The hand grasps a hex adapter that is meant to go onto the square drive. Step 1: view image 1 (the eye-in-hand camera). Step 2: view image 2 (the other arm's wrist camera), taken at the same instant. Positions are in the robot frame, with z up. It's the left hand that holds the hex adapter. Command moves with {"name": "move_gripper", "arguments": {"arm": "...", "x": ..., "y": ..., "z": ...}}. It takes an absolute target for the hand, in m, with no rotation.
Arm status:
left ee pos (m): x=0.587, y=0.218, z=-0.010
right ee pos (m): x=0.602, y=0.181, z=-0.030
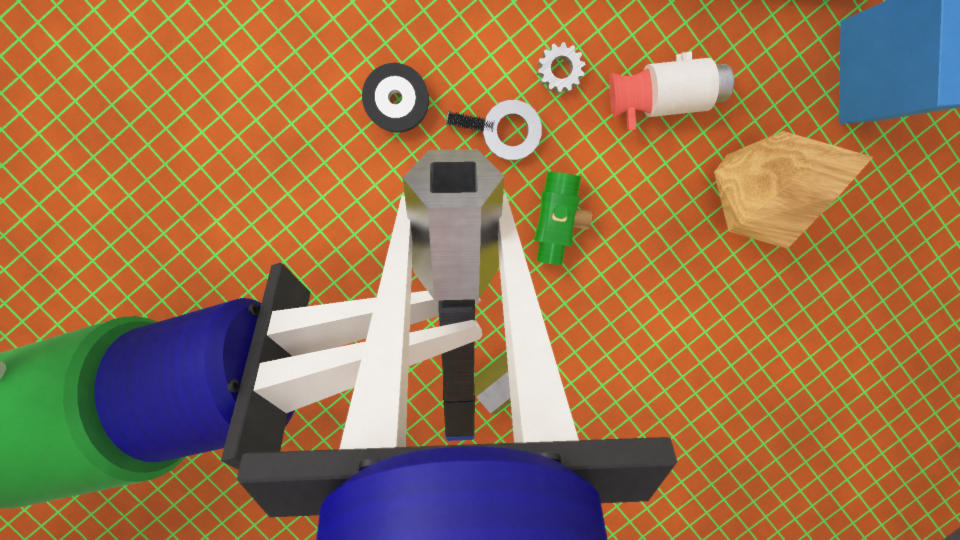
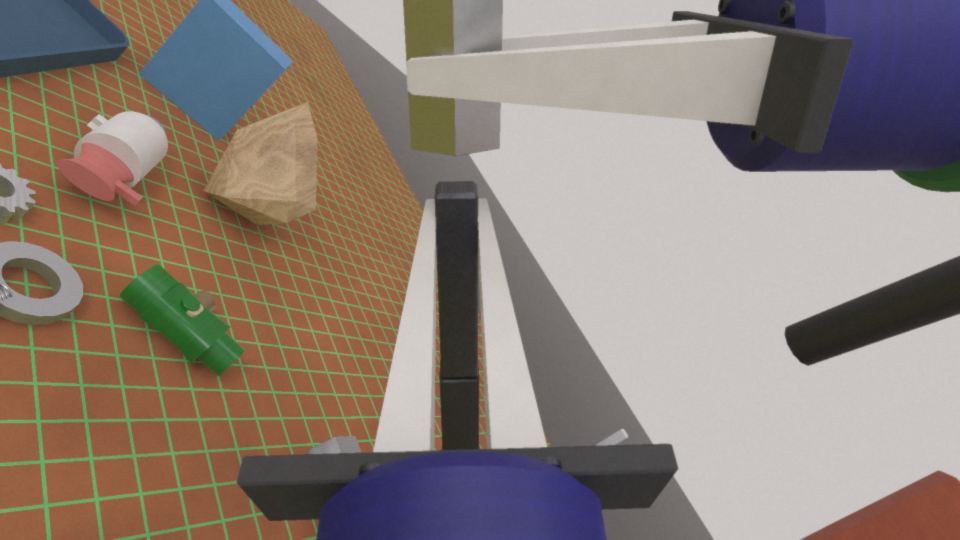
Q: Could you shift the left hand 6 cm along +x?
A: {"name": "move_gripper", "arguments": {"arm": "left", "x": 0.647, "y": 0.218, "z": -0.010}}
